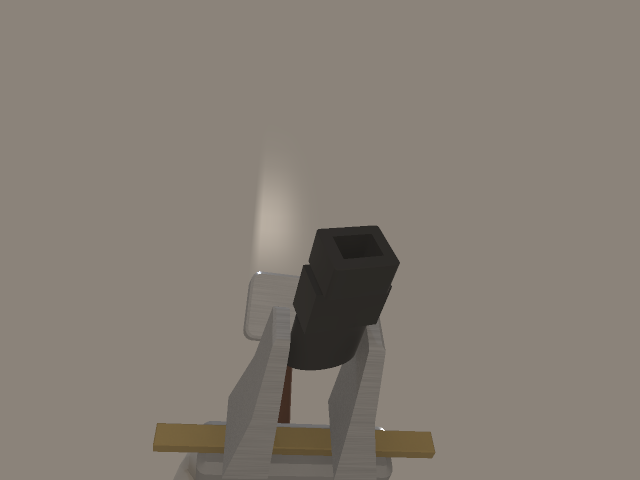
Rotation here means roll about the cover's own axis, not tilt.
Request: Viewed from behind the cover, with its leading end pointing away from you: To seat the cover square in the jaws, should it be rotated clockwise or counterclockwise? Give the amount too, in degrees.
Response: counterclockwise, 16°
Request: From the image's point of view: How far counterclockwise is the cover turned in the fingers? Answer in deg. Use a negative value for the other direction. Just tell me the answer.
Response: +16
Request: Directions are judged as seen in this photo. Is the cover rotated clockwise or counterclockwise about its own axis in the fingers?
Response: counterclockwise
